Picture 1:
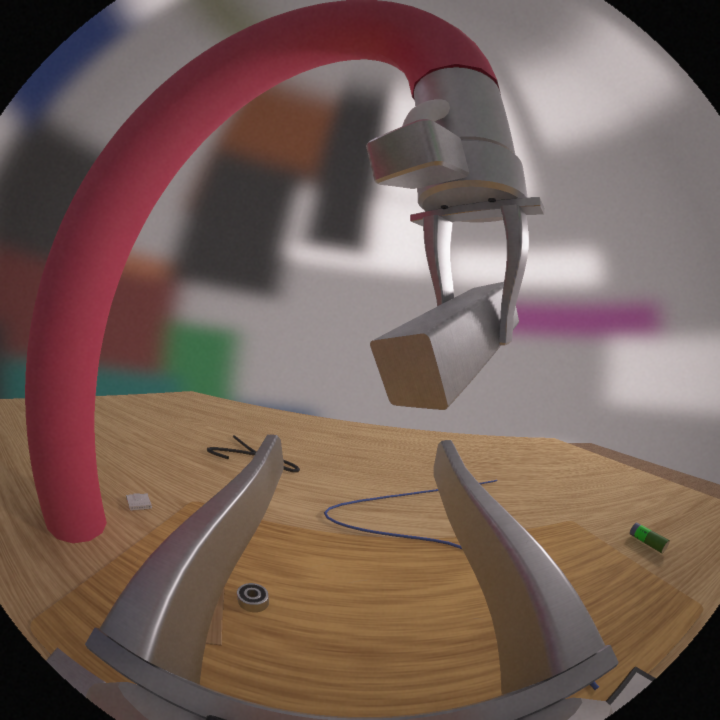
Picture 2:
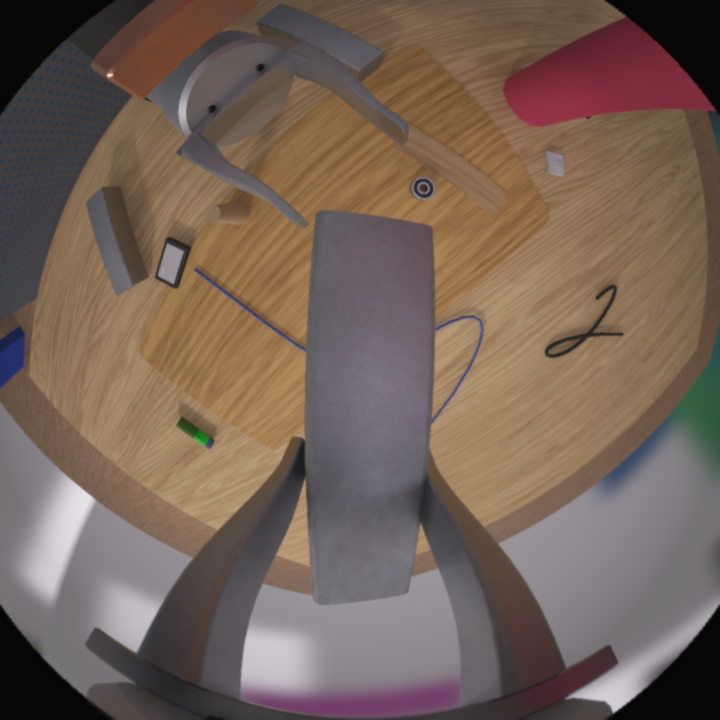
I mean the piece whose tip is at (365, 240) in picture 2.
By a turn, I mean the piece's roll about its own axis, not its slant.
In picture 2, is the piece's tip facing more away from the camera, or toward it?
Away
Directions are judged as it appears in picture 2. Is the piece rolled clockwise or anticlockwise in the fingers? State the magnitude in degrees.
Clockwise, 12 degrees
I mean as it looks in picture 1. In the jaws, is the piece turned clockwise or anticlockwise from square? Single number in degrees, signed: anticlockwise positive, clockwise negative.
12
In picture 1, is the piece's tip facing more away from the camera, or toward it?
Toward
